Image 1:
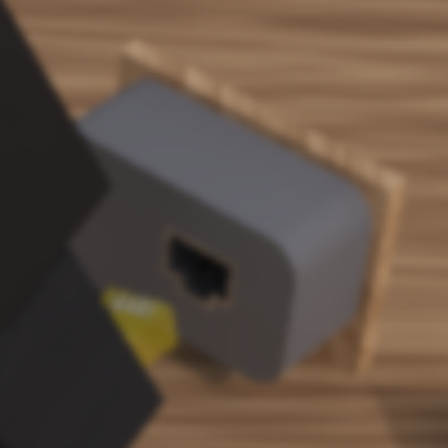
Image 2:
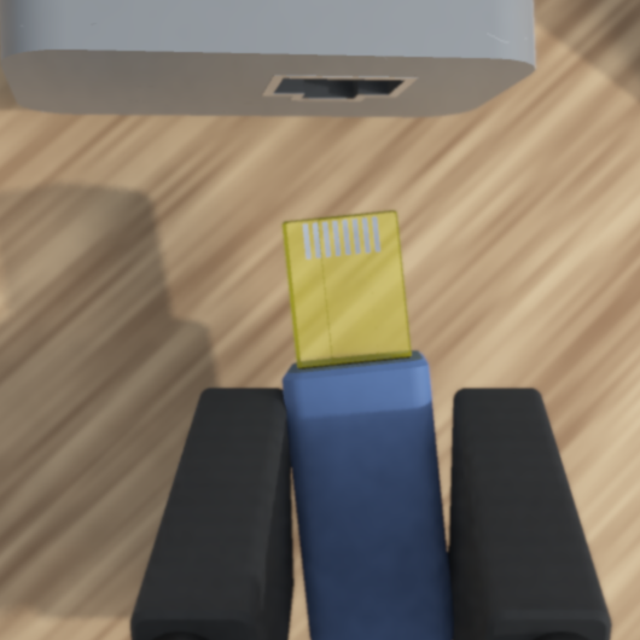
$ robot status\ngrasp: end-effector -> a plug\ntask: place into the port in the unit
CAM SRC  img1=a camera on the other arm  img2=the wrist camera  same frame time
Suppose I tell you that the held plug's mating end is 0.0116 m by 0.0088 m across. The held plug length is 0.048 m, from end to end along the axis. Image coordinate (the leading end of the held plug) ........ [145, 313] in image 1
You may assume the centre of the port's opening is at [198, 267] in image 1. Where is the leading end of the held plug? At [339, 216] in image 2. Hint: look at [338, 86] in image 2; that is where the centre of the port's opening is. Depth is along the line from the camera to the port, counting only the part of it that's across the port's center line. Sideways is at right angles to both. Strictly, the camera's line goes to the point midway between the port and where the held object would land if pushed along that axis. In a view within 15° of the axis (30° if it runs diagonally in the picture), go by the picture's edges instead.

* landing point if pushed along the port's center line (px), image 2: [335, 89]
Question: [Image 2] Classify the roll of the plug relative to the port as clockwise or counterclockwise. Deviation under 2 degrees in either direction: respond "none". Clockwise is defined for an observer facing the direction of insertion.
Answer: counterclockwise
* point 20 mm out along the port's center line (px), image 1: [116, 327]
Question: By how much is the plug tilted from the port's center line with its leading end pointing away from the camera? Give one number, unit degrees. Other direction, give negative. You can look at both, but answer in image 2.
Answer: -3.7
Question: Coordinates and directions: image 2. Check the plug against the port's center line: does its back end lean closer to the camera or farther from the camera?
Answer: farther
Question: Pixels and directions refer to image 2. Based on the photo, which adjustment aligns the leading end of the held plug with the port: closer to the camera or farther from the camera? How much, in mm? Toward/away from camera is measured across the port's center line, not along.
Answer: closer, 1.4 mm
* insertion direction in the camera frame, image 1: [0.68, -0.51, 0.52]
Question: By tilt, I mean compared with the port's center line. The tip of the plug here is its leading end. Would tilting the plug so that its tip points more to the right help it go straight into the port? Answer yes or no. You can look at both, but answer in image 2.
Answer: yes
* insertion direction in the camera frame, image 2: [-0.03, -1.00, 0.03]
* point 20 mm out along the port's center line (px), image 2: [344, 282]
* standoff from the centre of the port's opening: 13.1 mm
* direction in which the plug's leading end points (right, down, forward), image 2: [-0.10, -0.99, -0.04]
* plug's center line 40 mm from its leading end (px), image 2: [379, 598]
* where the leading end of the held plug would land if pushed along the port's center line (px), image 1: [197, 274]
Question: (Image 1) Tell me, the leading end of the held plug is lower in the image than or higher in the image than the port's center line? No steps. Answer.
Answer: lower
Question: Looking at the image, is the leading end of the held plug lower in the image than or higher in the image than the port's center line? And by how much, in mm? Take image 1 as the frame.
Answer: lower, 0.9 mm
